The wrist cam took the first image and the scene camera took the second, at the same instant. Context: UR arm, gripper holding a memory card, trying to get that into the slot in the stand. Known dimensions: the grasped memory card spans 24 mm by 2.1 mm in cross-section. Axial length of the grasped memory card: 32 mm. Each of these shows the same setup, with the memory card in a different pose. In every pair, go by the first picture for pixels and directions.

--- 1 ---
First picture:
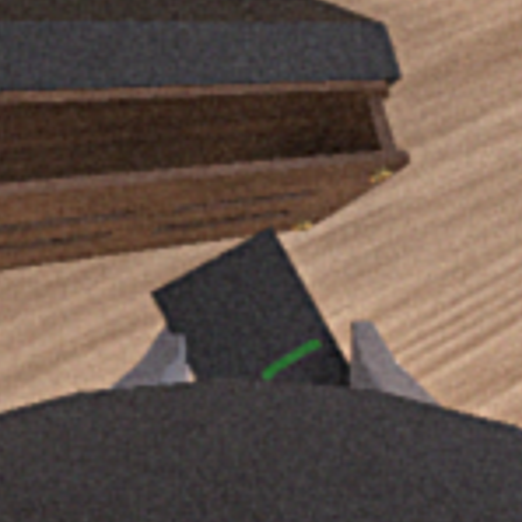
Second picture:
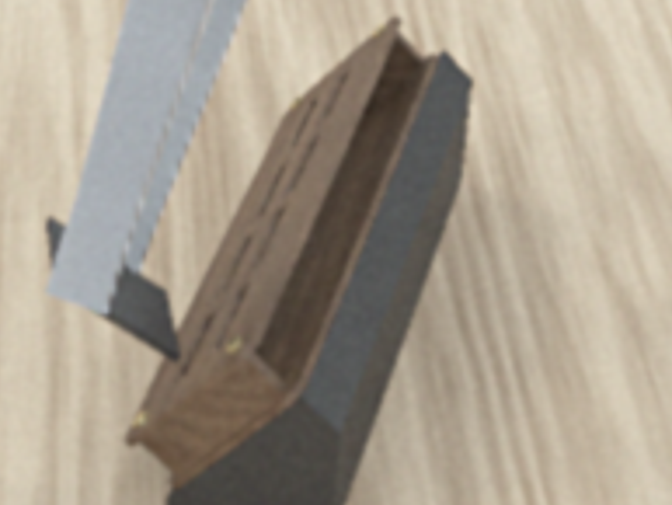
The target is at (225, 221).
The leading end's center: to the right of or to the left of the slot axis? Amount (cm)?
Left, 0.36 cm

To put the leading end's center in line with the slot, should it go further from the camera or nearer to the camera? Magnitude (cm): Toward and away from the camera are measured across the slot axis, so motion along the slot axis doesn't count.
Nearer, 0.12 cm

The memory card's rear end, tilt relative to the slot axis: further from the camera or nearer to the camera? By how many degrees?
Further, 8°
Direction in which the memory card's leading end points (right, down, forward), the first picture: [-0.50, -0.85, 0.14]

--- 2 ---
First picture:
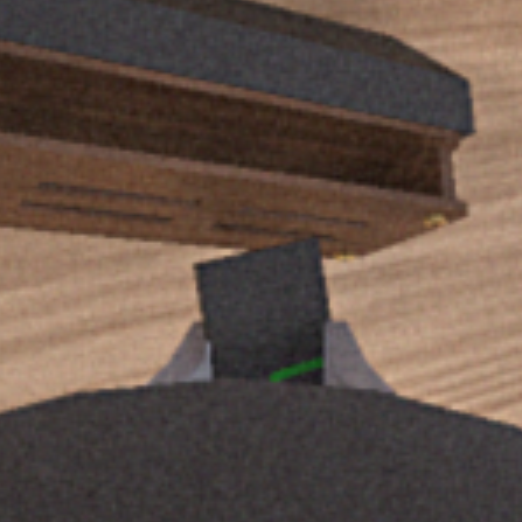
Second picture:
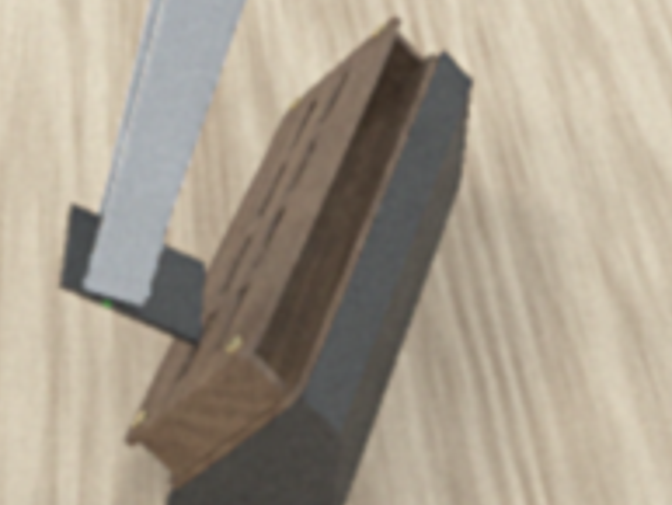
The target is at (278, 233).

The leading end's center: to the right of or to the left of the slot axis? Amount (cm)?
Left, 0.36 cm

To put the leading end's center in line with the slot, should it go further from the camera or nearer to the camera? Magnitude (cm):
Further, 0.66 cm

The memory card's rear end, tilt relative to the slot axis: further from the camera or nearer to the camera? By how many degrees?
Further, 18°
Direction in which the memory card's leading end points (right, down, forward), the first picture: [-0.17, -0.98, 0.06]
